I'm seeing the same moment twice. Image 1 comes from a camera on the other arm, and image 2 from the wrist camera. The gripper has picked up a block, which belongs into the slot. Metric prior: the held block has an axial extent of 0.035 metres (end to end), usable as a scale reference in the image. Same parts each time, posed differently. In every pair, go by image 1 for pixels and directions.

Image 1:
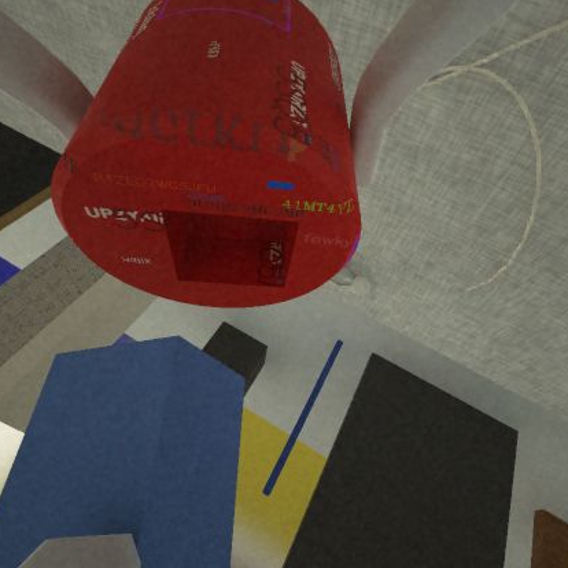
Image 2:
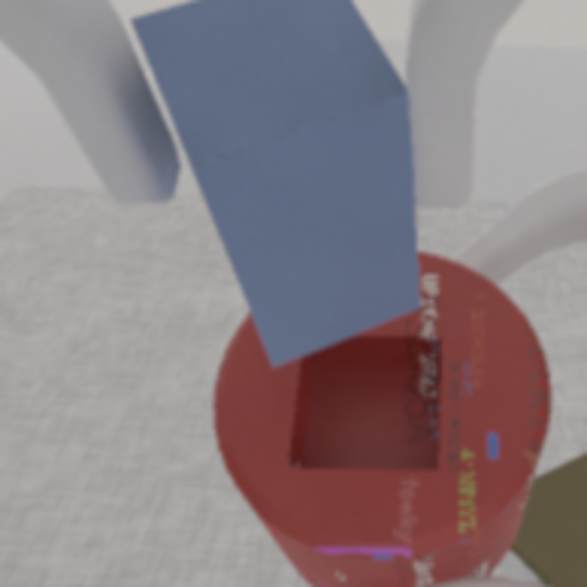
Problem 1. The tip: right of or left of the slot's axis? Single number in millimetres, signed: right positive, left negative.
-7.8
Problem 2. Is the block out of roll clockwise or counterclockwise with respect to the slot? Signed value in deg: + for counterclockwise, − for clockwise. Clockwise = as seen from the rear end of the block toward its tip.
+26
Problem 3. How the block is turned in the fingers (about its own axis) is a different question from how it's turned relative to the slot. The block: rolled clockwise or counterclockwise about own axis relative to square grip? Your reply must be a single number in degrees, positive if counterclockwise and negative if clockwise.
+26
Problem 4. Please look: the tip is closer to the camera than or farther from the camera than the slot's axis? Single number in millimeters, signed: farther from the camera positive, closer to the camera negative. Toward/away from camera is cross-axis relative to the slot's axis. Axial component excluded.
+6.3
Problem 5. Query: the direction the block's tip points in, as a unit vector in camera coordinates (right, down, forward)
[-0.02, -0.81, 0.59]

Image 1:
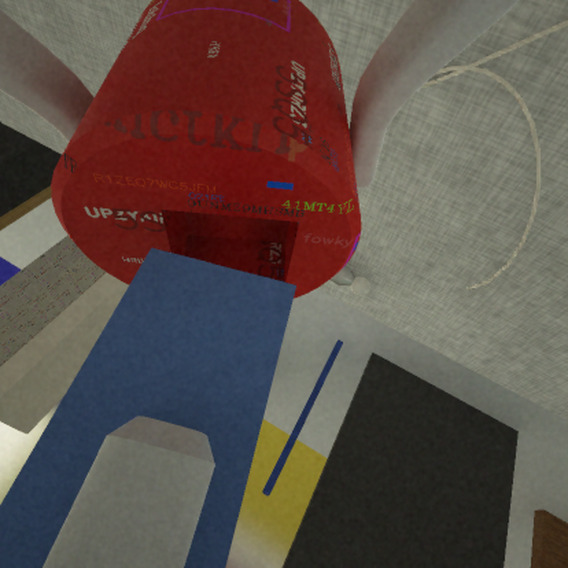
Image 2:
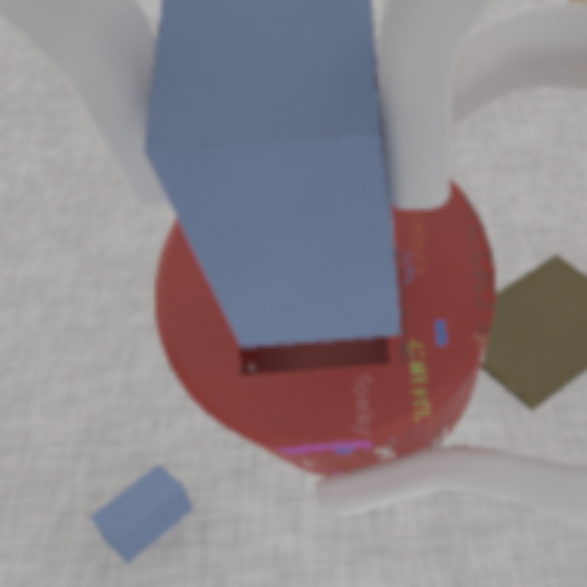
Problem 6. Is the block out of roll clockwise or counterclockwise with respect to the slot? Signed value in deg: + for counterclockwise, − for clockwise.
0
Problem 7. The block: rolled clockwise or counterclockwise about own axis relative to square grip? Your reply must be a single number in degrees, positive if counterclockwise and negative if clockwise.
+6
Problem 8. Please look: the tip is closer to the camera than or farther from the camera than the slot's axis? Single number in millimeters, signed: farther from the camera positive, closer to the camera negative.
-2.4
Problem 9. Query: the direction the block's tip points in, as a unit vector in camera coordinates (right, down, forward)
[0.19, -0.77, 0.61]

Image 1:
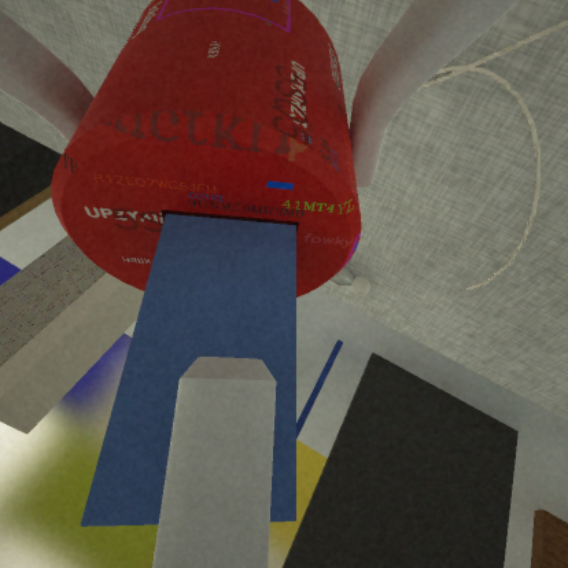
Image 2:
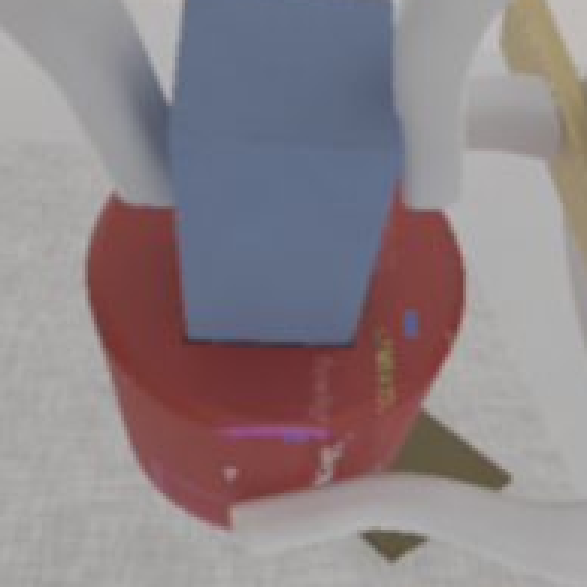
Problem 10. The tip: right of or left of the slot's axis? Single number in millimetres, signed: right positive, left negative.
+0.1
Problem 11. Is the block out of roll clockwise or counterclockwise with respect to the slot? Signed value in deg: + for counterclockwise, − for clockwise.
0
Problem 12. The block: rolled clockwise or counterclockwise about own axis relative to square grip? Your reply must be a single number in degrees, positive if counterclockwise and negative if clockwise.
+6
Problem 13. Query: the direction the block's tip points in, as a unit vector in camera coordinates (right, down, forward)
[-0.02, -0.81, 0.59]
